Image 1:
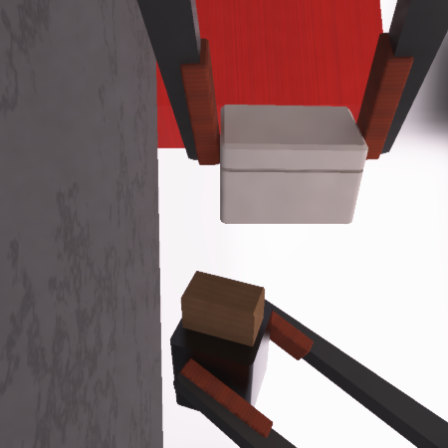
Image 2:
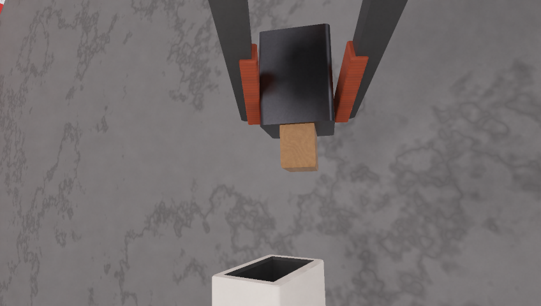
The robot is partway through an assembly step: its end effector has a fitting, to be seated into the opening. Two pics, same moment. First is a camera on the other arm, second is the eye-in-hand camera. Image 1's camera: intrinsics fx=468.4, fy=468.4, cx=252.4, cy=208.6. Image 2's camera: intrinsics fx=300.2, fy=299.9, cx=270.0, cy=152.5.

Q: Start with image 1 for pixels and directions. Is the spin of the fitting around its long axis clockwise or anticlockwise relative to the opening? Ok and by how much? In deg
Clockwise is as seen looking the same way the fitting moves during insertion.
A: 19 deg anticlockwise

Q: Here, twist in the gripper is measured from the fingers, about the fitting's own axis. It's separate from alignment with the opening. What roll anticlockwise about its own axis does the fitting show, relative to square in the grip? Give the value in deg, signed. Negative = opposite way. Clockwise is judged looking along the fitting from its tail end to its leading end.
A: -10

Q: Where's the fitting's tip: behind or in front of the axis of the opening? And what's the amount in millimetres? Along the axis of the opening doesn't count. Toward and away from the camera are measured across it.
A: 5.5 mm in front

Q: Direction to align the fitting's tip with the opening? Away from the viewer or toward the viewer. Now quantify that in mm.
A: 5.5 mm away

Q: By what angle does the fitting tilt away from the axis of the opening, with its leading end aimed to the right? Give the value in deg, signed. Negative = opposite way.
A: 0
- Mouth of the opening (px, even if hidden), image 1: (283, 199)
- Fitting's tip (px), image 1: (223, 291)
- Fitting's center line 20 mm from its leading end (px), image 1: (223, 330)
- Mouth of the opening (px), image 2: (272, 266)
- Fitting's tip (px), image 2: (301, 169)
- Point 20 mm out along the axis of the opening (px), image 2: (271, 206)
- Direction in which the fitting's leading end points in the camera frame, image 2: [0.02, 0.99, -0.13]
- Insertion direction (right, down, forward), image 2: [0.02, 0.99, -0.13]
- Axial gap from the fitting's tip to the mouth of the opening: 33.7 mm
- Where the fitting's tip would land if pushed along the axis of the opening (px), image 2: (304, 258)
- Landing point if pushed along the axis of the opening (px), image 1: (223, 207)
